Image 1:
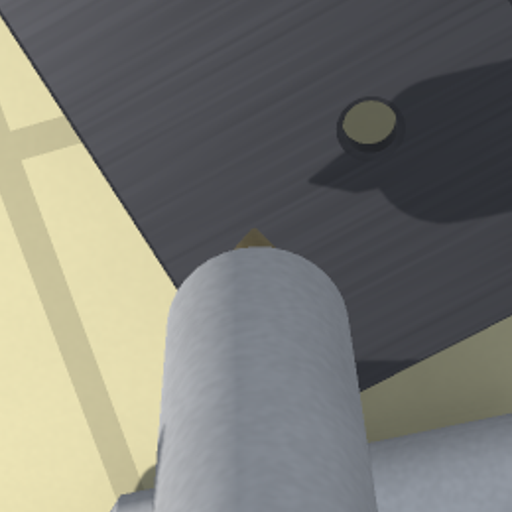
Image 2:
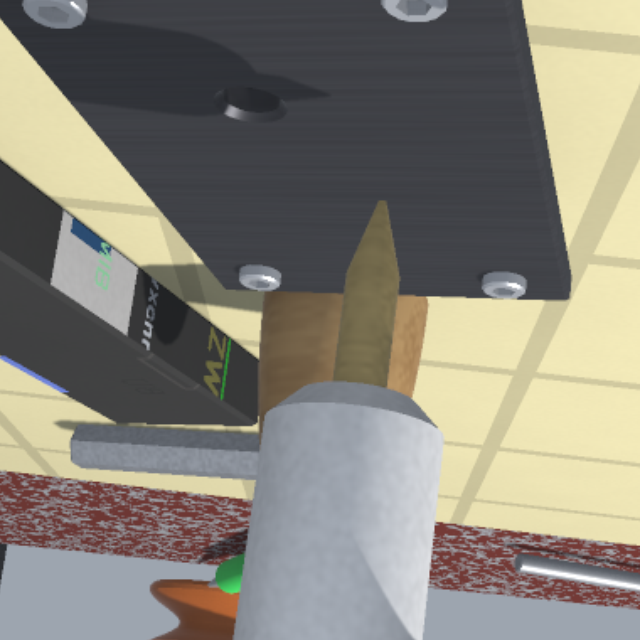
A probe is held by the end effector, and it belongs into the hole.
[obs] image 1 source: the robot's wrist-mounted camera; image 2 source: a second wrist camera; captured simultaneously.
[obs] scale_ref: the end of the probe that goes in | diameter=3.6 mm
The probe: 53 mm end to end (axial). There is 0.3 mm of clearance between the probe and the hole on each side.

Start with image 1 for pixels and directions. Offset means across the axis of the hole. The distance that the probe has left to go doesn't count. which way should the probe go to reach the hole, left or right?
right

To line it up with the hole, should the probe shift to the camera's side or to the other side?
the camera's side

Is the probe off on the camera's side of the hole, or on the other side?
the other side
